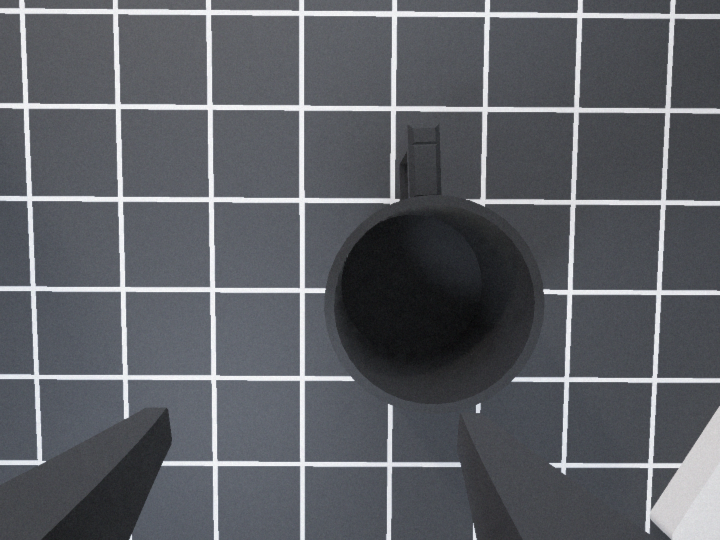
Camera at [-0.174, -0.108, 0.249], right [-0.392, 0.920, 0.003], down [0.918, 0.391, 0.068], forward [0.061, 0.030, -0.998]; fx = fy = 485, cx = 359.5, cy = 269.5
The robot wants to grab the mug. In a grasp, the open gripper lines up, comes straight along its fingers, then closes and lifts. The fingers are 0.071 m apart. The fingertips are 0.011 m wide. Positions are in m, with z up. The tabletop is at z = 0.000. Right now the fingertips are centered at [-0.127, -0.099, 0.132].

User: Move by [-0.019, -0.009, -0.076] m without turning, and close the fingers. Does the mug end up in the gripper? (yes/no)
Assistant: yes
